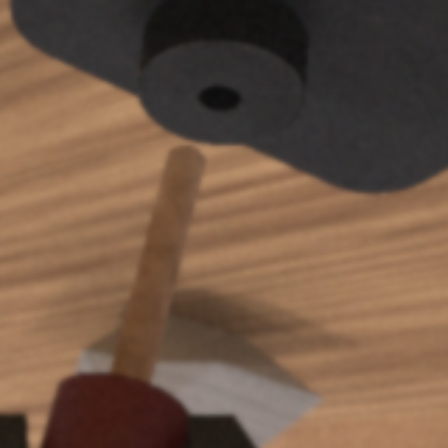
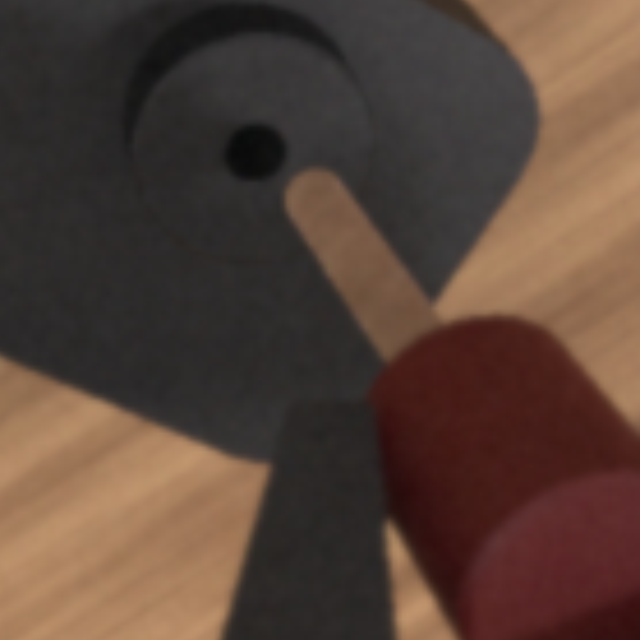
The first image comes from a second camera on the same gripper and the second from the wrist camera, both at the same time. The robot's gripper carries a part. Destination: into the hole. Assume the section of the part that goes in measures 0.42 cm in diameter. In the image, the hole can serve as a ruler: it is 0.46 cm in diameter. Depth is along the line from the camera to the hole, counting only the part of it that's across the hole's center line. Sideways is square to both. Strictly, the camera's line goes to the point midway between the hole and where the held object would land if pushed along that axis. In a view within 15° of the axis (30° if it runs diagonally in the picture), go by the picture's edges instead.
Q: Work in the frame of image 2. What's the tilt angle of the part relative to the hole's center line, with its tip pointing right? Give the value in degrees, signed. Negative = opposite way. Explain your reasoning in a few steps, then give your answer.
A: Tip at [310, 193]
30 mm back along its center line: [470, 421]
If it were straight, that would be at [411, 416]
The difference has a component of 53.5 px right
At about 18.18 px/mm, that's 53.5 / 18.18 = 2.9 mm
Its tail end leans asin(2.9 / 30) = 6° that way, so its tip points left
=> -6
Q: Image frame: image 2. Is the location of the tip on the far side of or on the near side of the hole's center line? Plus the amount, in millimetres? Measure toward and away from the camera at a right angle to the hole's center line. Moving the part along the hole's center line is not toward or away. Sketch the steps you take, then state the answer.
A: Image 2: tip at [310, 193], hole at [255, 153]
Image 1: tip at [188, 153], hole at [219, 99]
Let g be the gap along the axis, d the offset away from image 2's camera, and s the offset to the right in image 2
s ≈ 2.6 mm
In image 2 it looks 4.0 mm out along the axis: 0.42 g + 0.91 d - 0.02 s = 4.0
In image 1 it looks 5.9 mm out along the axis: 0.8 g - 0.56 d + 0.21 s = 5.9
Solving: g = 7.4 mm, d = 1.0 mm
=> 1.0 mm to the far side
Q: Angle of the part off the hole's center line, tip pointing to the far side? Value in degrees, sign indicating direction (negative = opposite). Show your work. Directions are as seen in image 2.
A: If it were straight, the part would be seen about 26° from end-on
It's seen about 31° from end-on
Its tail end leans 31 - 26 = 5° to the far side, so its tip points to the near side
=> -5
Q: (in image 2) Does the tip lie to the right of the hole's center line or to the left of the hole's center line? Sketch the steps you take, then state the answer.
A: Tip at [310, 193], hole at [255, 153]
Gap along the axis ≈ 7.4 mm
Pushed straight in, it lands at [292, 152]
Its miss has a component of 34.5 px right
Scale that way ≈ 13.41 px/mm
Offset = 34.5 / 13.41 = 2.6 mm
=> right
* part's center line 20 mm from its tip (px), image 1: [146, 315]
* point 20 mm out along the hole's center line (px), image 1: [203, 259]
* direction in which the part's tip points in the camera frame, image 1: [0.24, -0.89, 0.38]
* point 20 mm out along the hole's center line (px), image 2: [304, 275]
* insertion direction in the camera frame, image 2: [-0.13, -0.42, 0.90]
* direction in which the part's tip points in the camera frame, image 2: [-0.24, -0.43, 0.87]
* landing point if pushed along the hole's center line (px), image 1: [194, 96]
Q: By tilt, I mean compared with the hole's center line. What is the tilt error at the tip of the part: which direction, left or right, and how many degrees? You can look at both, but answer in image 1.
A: Right, 7°
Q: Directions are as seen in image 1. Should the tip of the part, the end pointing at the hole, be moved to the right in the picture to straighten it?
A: No
